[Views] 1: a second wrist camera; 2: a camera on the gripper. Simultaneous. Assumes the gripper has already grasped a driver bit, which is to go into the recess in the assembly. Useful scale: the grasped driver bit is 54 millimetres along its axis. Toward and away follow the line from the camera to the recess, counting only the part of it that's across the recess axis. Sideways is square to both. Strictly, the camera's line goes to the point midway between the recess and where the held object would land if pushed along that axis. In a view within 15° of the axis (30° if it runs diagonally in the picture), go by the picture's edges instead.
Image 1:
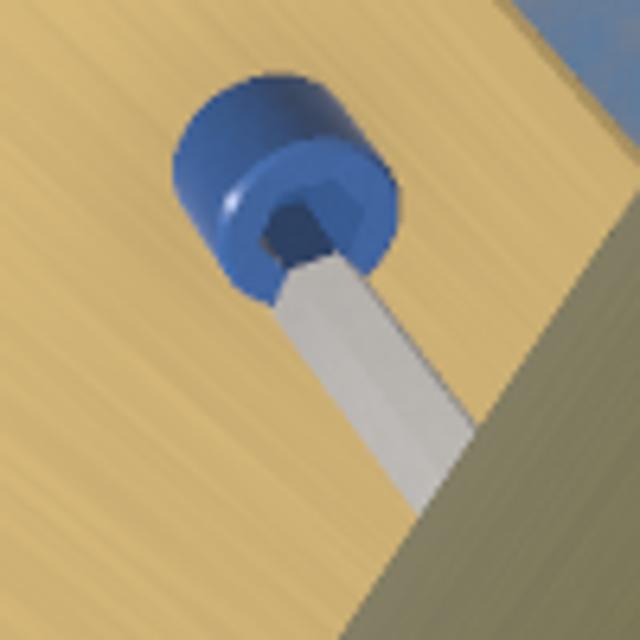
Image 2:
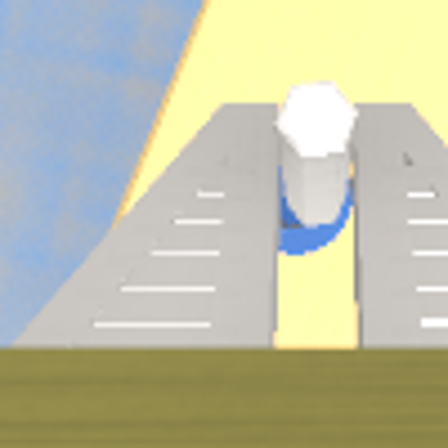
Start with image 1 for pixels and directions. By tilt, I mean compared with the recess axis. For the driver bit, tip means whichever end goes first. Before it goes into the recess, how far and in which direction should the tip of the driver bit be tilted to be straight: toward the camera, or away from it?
8° away from the camera
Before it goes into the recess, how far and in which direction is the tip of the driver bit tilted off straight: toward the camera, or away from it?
8° toward the camera
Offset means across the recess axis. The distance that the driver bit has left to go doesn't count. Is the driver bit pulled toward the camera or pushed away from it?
pushed
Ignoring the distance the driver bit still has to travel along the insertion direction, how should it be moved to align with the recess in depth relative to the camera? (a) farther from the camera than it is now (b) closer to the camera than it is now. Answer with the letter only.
b
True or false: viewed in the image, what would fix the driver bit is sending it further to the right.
True
